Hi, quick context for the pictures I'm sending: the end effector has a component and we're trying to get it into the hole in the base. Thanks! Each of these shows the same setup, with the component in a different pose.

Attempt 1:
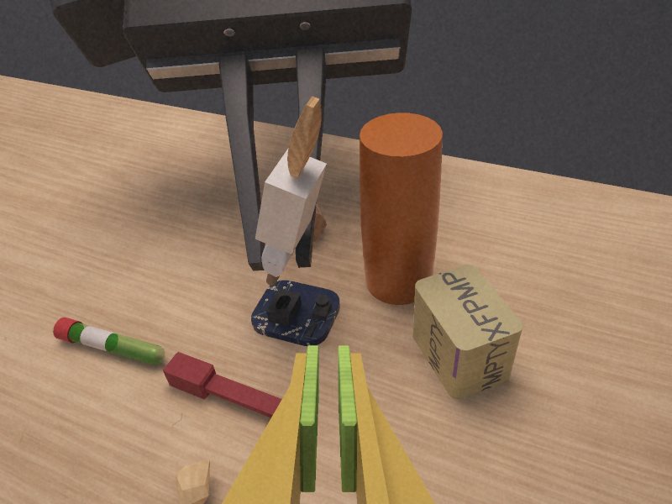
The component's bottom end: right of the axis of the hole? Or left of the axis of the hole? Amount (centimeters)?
0.26 cm left
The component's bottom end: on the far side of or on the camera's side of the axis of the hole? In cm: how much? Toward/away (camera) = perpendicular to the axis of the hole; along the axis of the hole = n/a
0.30 cm to the far side
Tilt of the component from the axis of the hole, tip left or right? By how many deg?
14.8° left
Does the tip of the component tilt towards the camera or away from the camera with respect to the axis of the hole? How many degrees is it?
9.5° away
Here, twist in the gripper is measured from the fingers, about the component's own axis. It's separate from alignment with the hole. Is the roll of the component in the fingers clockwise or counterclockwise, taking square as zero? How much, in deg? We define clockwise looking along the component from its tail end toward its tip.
21.5° clockwise
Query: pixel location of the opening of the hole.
(283, 302)
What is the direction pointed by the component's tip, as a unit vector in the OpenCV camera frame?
[-0.21, 0.64, 0.74]

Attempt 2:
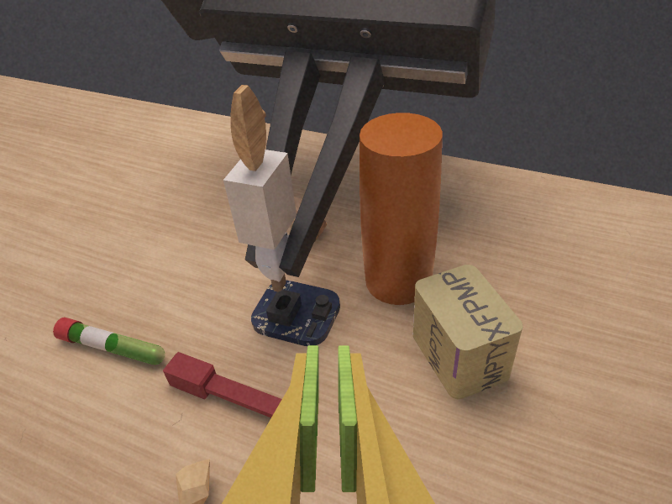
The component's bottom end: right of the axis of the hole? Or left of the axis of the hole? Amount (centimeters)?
0.02 cm left
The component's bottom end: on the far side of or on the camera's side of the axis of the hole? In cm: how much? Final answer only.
0.00 cm
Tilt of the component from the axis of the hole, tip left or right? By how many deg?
0.0°
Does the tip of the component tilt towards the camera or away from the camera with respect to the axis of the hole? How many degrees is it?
0.0°
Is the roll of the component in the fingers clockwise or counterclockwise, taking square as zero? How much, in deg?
0.0°
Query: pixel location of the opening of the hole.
(283, 302)
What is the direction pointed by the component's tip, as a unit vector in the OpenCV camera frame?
[0.07, 0.72, 0.68]

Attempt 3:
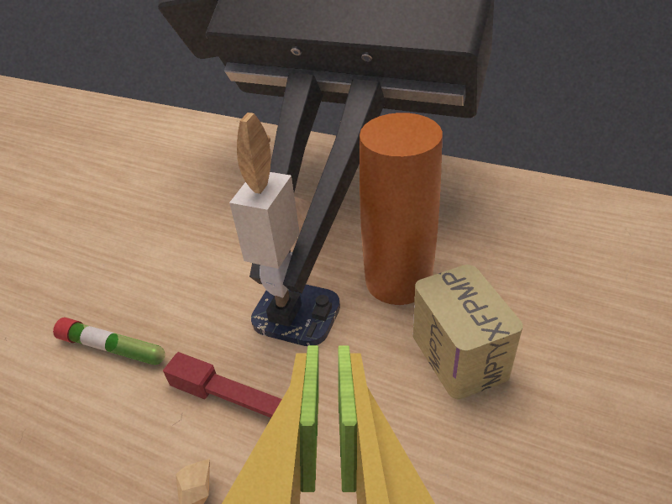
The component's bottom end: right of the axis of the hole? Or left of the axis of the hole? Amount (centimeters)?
0.00 cm
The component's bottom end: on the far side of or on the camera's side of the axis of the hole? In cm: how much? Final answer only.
0.00 cm
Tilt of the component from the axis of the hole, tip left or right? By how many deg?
0.0°
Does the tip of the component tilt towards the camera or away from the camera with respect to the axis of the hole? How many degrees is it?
0.0°
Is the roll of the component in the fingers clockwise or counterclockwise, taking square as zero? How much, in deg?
0.0°
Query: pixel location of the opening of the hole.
(283, 302)
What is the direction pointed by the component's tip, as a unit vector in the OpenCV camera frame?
[0.07, 0.72, 0.68]

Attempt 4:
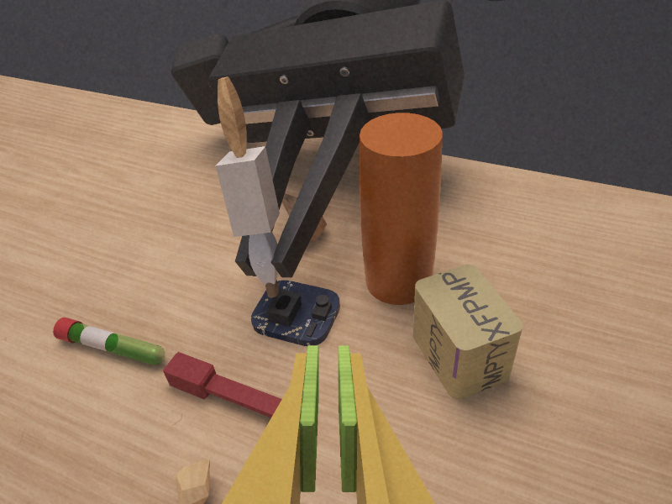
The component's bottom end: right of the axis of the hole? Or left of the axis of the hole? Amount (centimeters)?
0.34 cm left
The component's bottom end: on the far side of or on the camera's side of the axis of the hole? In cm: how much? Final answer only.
0.01 cm to the camera's side
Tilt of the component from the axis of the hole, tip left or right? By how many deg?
1.3° right
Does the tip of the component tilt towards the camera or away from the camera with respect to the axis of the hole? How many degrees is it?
19.8° towards
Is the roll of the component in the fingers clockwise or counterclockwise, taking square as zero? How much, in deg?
17.9° counterclockwise
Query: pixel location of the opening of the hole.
(283, 302)
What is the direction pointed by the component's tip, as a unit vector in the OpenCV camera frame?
[0.16, 0.90, 0.40]

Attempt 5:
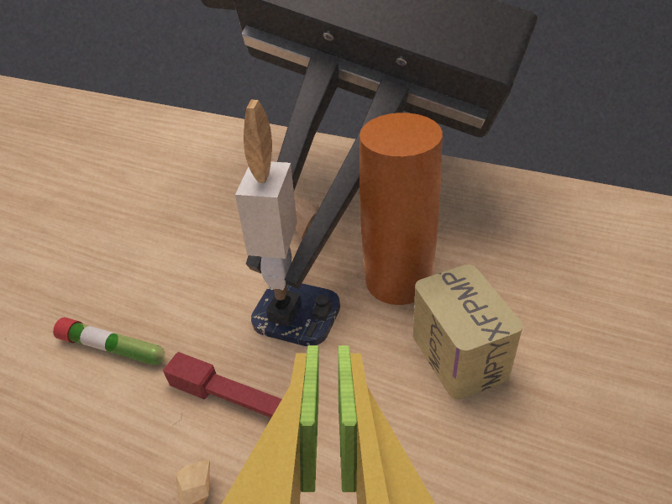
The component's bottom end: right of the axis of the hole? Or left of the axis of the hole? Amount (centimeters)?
0.01 cm left
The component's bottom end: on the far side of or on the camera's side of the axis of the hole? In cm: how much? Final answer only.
0.02 cm to the camera's side
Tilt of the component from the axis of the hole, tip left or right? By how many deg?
1.7° left
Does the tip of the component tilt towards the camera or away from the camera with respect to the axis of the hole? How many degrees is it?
0.5° away
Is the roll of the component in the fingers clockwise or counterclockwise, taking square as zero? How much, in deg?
10.6° counterclockwise
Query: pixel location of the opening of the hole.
(283, 302)
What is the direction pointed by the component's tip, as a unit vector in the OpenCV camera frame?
[0.04, 0.72, 0.69]

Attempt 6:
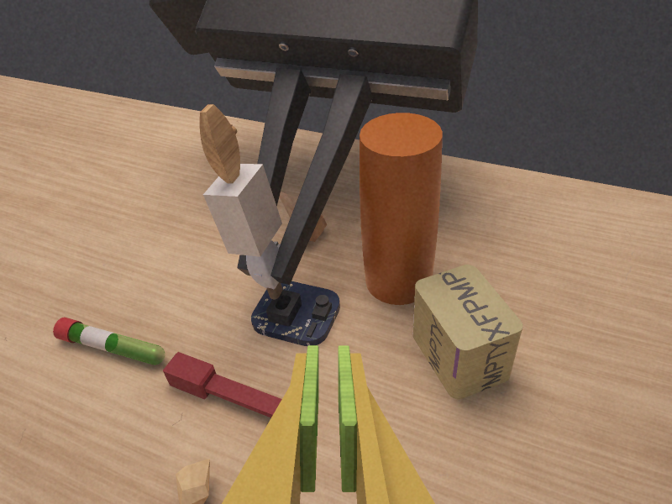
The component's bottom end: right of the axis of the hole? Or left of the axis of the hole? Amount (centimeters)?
0.22 cm left
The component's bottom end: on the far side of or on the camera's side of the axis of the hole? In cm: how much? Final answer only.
0.53 cm to the far side
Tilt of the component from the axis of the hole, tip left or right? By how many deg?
6.8° right
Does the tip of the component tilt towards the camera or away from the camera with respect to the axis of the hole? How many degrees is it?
4.6° towards
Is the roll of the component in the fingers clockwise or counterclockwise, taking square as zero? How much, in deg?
0.0°
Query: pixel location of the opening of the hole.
(283, 302)
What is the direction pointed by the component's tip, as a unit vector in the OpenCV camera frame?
[0.21, 0.75, 0.63]

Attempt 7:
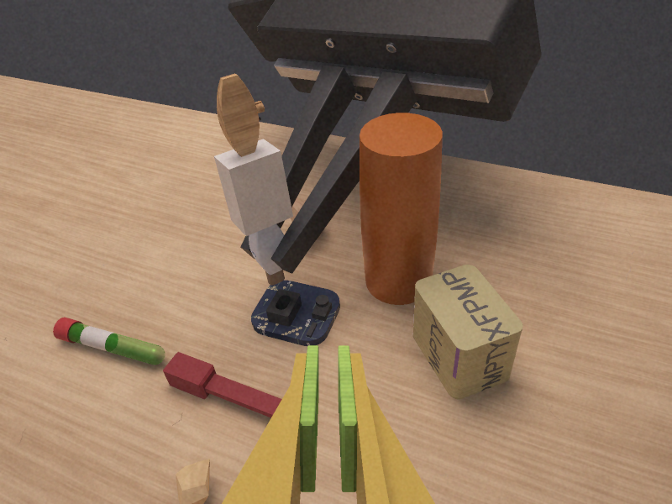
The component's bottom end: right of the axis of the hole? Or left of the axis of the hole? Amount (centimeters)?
0.11 cm left
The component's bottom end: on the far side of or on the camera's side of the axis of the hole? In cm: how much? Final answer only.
0.63 cm to the far side
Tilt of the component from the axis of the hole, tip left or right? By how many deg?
1.5° right
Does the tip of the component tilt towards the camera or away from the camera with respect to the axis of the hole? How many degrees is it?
8.1° towards
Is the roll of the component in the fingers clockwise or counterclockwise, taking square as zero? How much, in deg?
21.4° clockwise
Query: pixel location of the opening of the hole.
(283, 302)
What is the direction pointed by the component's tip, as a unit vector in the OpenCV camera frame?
[0.13, 0.81, 0.58]

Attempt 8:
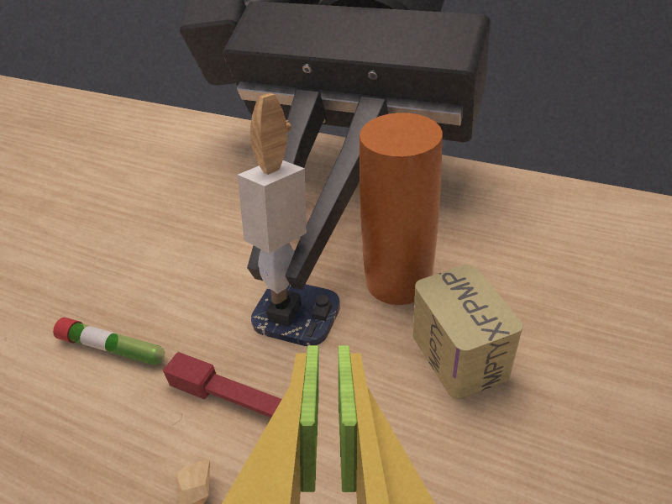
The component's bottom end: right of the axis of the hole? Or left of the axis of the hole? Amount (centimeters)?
0.15 cm left
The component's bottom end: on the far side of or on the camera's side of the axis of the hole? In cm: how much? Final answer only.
0.14 cm to the far side
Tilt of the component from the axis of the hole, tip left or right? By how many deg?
6.2° left
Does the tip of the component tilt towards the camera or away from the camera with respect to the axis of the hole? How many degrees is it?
9.7° towards
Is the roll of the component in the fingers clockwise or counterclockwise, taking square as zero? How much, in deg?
20.9° clockwise
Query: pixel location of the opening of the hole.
(283, 302)
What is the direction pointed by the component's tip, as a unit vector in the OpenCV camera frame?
[0.00, 0.84, 0.54]
